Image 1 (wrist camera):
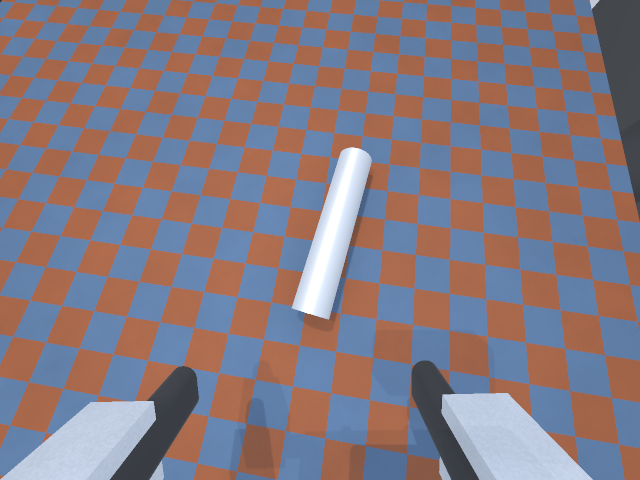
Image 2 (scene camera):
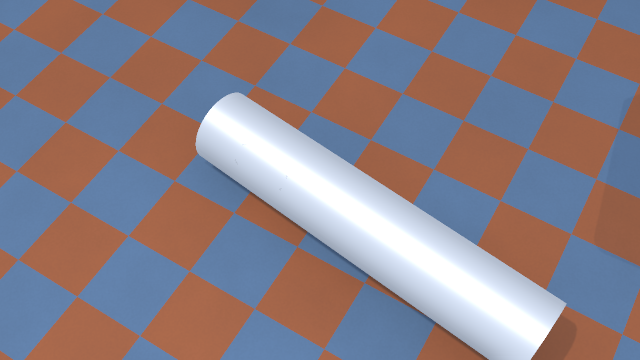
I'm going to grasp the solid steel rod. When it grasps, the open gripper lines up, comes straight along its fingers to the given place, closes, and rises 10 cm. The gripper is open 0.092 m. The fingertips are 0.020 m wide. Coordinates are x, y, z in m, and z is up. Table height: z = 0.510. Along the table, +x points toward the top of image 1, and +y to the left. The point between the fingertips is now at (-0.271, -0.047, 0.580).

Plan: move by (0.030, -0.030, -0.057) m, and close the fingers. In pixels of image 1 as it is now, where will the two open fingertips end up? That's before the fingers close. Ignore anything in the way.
(288, 313) and (423, 310)

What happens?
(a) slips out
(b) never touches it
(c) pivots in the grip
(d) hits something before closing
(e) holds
a
